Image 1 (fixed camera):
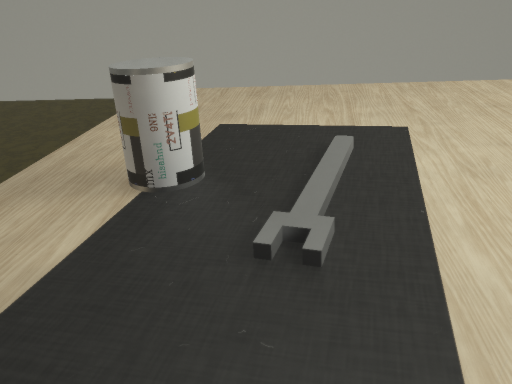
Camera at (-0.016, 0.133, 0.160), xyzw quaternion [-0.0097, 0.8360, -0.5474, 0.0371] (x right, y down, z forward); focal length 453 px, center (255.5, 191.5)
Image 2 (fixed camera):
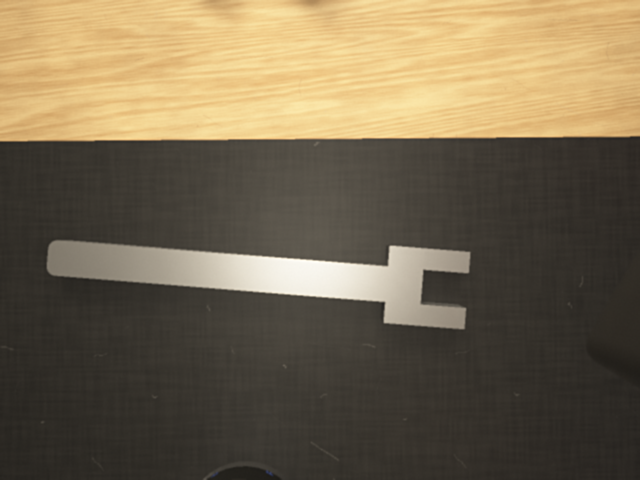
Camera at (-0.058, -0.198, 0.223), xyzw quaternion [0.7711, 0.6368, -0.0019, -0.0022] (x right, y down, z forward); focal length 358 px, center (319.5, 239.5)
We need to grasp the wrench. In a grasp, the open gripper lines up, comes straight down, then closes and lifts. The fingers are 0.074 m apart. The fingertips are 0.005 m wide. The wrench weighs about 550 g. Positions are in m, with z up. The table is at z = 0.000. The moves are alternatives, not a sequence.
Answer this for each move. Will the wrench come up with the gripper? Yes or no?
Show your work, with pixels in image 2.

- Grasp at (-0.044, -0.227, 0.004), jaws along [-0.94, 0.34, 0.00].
Open fingertips: (268, 333) and (287, 213)
Their height above the table: 0.004 m
Way in: clear.
The fingers overlap it by 0.008 m from their tips.
Width at the pads: 0.020 m
Once gripped, the pads press on it about 5° from head-on.
Weight: about 550 g
Center of mass: (278, 274), 0.001 m horizontally from the middle of where it's gripped
The pads can hold that.
Answer: Yes

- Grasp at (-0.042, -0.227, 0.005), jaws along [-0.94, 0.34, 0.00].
Open fingertips: (269, 336) and (288, 215)
Their height above the table: 0.005 m
Way in: clear.
The fingers overlap it by 0.007 m from their tips.
Width at the pads: 0.020 m
Once gripped, the pads press on it about 5° from head-on.
Weight: about 550 g
Center of mass: (278, 274), 0.001 m horizontally from the middle of where it's gripped
The pads can hold that.
Answer: Yes

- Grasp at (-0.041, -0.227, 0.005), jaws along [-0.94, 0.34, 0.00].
Open fingertips: (269, 337) and (288, 217)
Their height above the table: 0.005 m
Way in: clear.
The fingers overlap it by 0.007 m from their tips.
Width at the pads: 0.020 m
Once gripped, the pads press on it about 5° from head-on.
Weight: about 550 g
Center of mass: (278, 274), 0.001 m horizontally from the middle of where it's gripped
The pads can hold that.
Answer: Yes
